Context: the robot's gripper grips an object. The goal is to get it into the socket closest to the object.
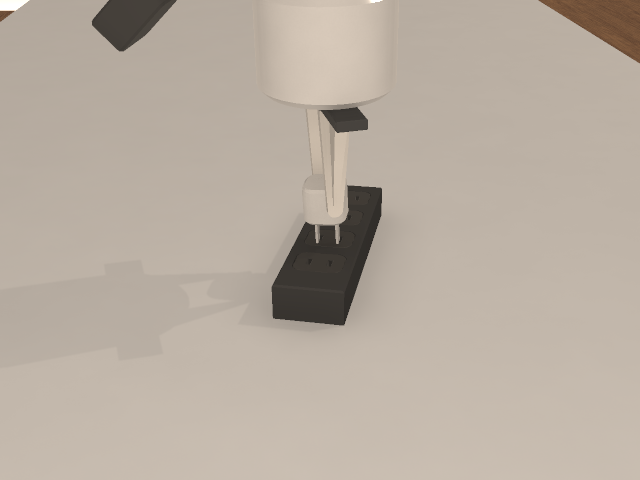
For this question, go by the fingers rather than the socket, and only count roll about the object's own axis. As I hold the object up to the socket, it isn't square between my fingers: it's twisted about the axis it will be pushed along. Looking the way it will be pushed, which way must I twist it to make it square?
Counterclockwise

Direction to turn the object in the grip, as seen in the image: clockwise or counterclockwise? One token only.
counterclockwise

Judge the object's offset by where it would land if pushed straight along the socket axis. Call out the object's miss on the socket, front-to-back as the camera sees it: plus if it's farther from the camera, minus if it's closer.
-7.3 mm

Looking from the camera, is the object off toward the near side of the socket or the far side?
Near side

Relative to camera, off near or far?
Near

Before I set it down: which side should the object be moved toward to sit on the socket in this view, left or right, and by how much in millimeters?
Right, 1.3 millimeters

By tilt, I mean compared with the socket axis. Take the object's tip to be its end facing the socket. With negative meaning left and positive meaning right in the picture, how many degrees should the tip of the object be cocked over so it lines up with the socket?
-3°

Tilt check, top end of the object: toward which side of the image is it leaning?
Left
